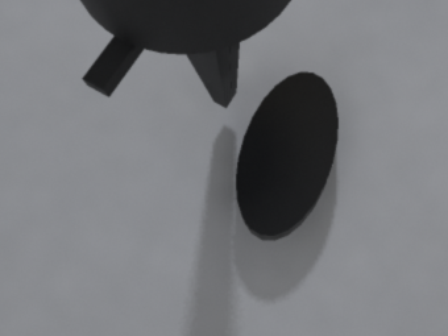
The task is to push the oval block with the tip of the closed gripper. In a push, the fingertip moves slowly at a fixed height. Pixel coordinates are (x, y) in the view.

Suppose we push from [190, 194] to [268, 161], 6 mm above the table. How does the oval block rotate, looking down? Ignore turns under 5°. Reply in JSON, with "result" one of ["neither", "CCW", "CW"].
{"result": "neither"}

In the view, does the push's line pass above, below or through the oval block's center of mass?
Through it

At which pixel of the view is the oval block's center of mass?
[287, 154]

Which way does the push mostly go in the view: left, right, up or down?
right
